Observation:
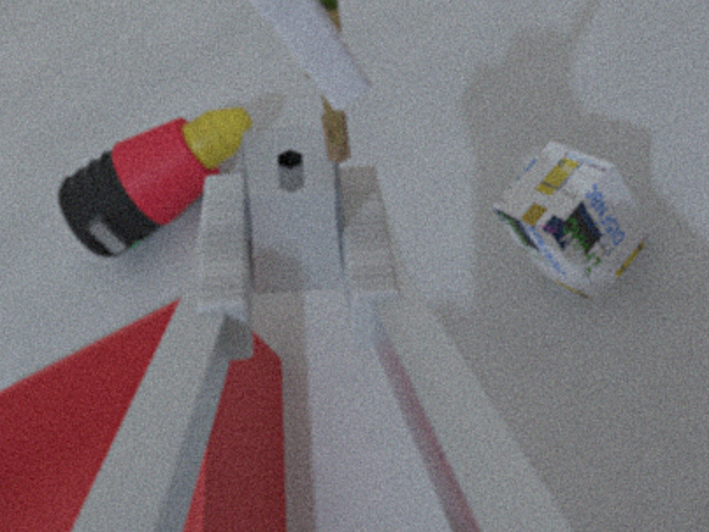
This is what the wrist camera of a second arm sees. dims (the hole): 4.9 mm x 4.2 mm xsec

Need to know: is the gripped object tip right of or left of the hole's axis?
right

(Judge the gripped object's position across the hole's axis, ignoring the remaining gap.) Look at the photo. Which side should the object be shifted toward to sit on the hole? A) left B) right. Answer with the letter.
A

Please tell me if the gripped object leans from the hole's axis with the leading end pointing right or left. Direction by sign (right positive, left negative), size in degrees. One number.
5

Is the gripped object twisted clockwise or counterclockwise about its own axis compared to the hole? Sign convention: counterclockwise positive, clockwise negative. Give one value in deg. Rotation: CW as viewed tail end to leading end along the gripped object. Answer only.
-1

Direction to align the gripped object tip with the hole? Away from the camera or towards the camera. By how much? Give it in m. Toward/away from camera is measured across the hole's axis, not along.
0.000 m

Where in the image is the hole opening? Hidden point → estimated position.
(290, 159)

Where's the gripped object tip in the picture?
(339, 154)

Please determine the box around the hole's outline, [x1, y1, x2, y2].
[276, 149, 303, 169]

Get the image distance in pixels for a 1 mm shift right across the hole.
6.1

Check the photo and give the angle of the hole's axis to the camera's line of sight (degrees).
47°

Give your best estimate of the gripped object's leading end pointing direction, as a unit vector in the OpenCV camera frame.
[0.10, 0.71, 0.70]

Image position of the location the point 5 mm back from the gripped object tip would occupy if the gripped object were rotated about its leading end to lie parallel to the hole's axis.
(338, 131)

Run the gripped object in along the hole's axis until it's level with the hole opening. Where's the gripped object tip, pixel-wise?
(339, 155)
